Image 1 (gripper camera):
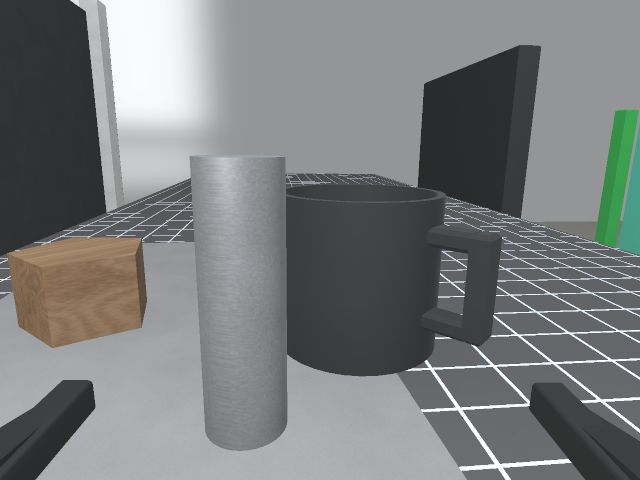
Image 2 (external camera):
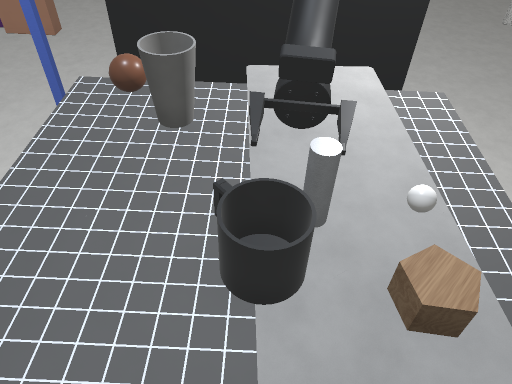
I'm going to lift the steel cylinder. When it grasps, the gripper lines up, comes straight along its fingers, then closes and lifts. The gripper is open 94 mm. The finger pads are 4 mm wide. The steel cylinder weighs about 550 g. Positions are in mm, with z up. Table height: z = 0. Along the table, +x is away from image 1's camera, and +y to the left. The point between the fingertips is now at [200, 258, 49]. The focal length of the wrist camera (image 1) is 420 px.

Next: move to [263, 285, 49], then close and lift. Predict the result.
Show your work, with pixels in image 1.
Open fingertips: [112, 292] and [373, 294]
Their height above the table: 49 mm
Way in: clear.
The fingers overlap it by 21 mm from their tips.
Width at the pads: 30 mm
Once gripped, the pads press on it head-on.
Weight: about 550 g
Center of mass: [243, 298]
The pads can hold that.
Answer: It's held firmly, and lifts cleanly.

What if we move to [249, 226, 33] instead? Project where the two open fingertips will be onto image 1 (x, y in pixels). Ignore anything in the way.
[271, 351] and [548, 353]

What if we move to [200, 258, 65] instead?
[88, 325] and [539, 328]
